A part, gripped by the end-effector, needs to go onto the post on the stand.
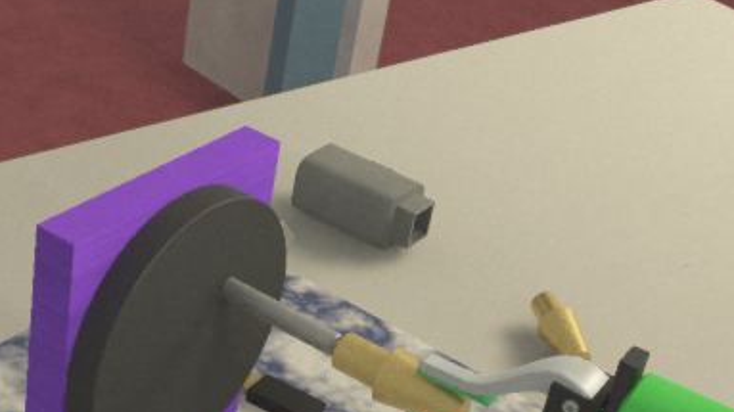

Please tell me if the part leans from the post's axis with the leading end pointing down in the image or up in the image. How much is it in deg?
0°
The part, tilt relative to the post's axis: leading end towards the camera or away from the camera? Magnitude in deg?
0°
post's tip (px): (336, 345)
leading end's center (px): (342, 350)
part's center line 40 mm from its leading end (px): (439, 401)
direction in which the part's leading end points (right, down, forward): [-0.79, -0.43, 0.43]
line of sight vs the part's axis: 67°
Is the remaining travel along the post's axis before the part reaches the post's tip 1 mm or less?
no
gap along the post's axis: 2.8 mm
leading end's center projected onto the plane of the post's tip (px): (336, 346)
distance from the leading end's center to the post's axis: 0.3 mm
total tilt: 0°
